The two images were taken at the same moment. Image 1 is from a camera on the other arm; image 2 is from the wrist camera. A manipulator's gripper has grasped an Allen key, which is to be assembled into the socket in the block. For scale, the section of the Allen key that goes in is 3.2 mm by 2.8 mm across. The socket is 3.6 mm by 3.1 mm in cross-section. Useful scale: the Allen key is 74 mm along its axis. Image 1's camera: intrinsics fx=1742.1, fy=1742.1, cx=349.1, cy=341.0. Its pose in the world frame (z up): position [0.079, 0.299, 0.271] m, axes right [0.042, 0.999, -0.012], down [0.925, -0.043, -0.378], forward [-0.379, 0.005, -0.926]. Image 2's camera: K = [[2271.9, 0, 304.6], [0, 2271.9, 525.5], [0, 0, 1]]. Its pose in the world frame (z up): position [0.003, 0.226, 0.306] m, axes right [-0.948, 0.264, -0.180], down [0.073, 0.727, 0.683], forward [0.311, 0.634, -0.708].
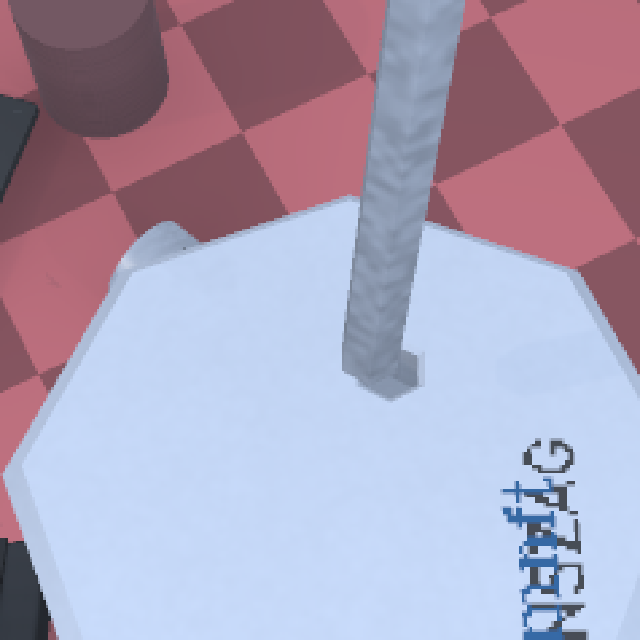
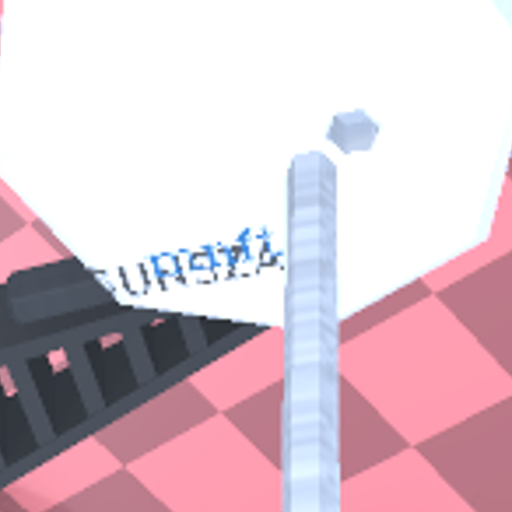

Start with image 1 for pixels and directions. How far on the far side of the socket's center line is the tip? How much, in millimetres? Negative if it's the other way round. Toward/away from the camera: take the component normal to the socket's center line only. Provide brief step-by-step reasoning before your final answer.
Image 1: tip at (368, 360), socket at (390, 367)
Image 2: tip at (311, 167), socket at (353, 135)
Let g be the gap along the axis, d the offset away from image 1's camera, and s the offset to the right in image 1
s ≈ -1.1 mm
In image 1 it looks 0.3 mm out along the axis: 0.51 g + 0.86 d + 0.01 s = 0.3
In image 2 it looks 2.0 mm out along the axis: 0.54 g - 0.15 d + 0.83 s = 2.0
Solving: g = 4.7 mm, d = -2.4 mm
So: -2.4

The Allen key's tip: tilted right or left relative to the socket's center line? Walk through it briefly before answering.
Tip at (368, 360)
20 mm back along its center line: (407, 112)
If it were straight, that would be at (373, 111)
The difference has a component of 34.4 px right
At about 24.18 px/mm, that's 34.4 / 24.18 = 1.4 mm
Its rear end leans asin(1.4 / 20) = 4° that way, so its tip points left
So: left
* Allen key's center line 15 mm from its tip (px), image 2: (311, 323)
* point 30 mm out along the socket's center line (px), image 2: (351, 430)
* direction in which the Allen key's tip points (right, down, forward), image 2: [0.00, -0.73, 0.69]
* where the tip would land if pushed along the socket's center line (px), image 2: (312, 126)
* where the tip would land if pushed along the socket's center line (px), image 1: (367, 406)
